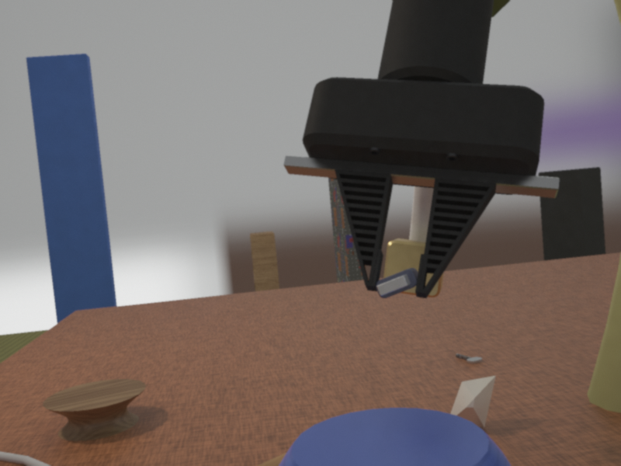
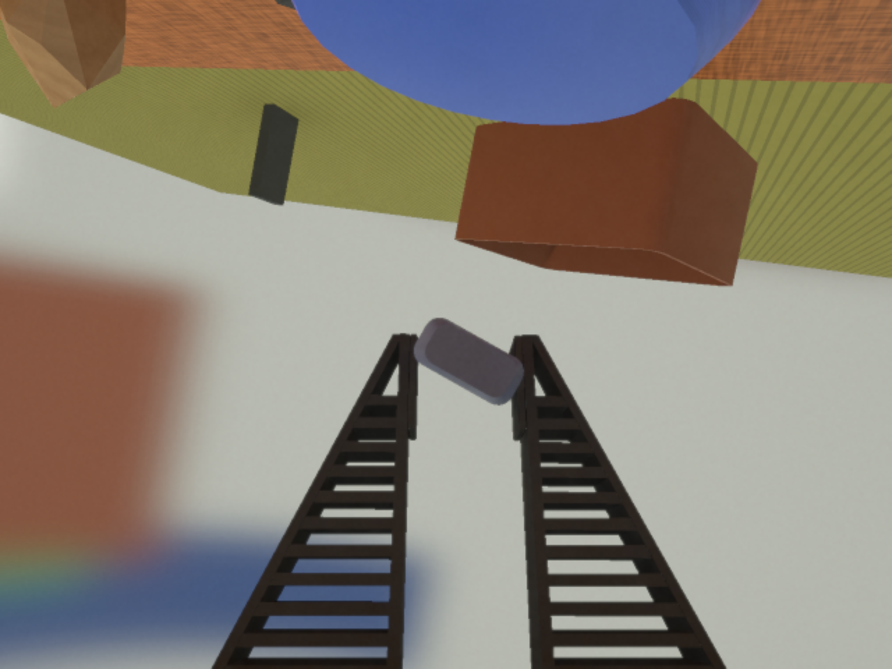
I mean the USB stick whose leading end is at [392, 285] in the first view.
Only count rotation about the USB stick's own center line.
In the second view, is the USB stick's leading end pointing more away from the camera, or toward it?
away
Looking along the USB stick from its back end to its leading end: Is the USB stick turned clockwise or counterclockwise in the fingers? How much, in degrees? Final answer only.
29 degrees clockwise
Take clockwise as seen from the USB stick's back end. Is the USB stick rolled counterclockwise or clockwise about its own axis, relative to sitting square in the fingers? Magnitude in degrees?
29 degrees clockwise
